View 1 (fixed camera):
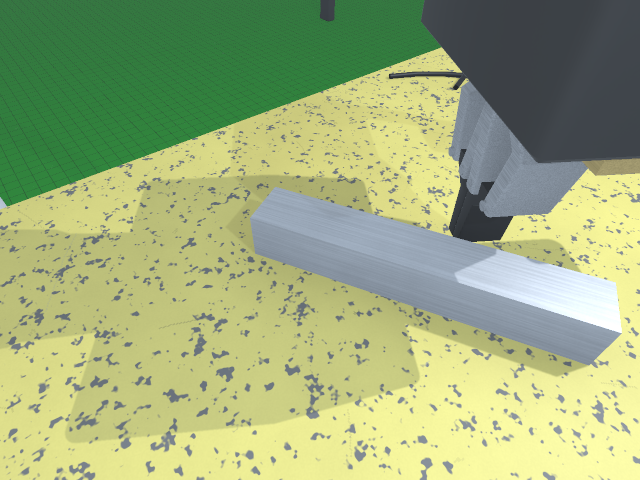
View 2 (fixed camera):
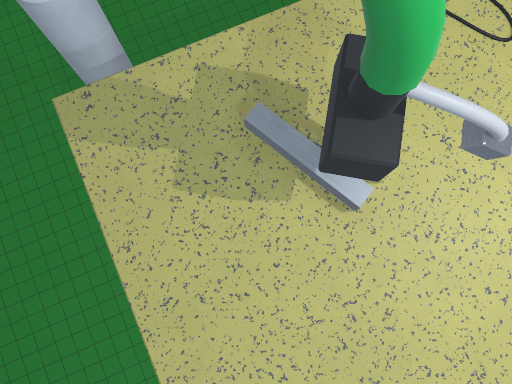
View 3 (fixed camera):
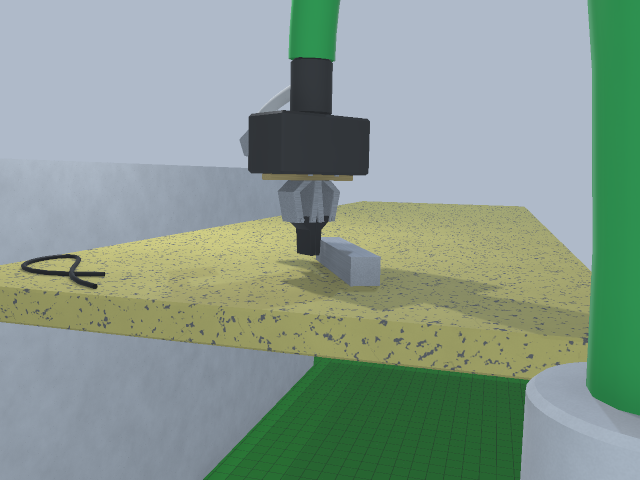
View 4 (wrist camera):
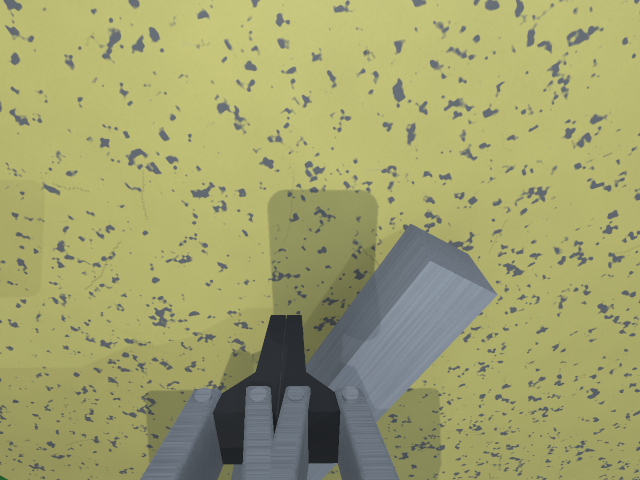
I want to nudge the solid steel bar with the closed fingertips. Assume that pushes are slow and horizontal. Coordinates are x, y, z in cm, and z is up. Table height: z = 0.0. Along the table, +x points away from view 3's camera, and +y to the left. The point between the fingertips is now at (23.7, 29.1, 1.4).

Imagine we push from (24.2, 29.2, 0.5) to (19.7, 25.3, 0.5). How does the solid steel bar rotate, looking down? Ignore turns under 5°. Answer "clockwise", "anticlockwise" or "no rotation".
anticlockwise
